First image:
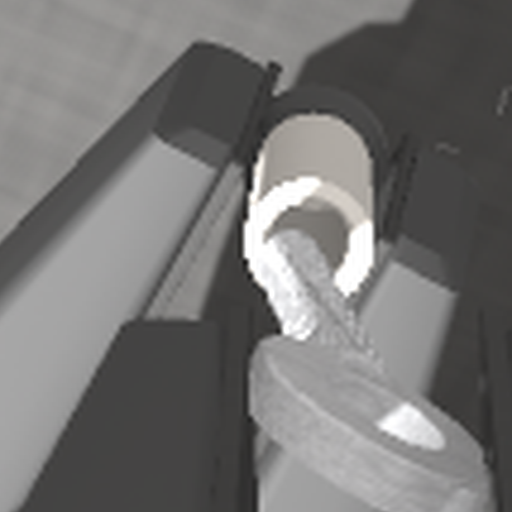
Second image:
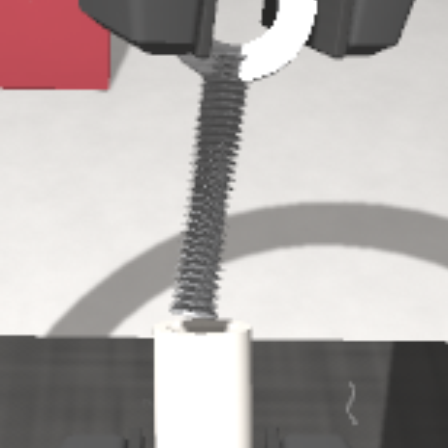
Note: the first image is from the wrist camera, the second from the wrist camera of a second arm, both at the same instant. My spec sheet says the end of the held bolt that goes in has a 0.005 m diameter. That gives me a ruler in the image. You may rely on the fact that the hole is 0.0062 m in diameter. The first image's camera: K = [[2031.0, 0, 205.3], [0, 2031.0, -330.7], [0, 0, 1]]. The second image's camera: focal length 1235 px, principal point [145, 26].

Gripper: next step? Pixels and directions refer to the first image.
Tilt the held bolt's back end 10 deg to the left, pivoting on its tip. Shift the held bolt 1.4 mm to the right and 1.0 mm toward the viewer. Then guide it straight in.
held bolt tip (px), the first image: [289, 261]
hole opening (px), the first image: [309, 243]
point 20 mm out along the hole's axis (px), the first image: [302, 342]
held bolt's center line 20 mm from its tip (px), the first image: [335, 359]
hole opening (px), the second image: [202, 326]
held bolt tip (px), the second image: [193, 315]
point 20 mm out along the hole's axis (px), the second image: [198, 123]
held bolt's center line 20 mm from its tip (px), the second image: [221, 112]
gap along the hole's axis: 1.3 mm
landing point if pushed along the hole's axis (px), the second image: [193, 329]
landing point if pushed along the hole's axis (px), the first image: [290, 255]
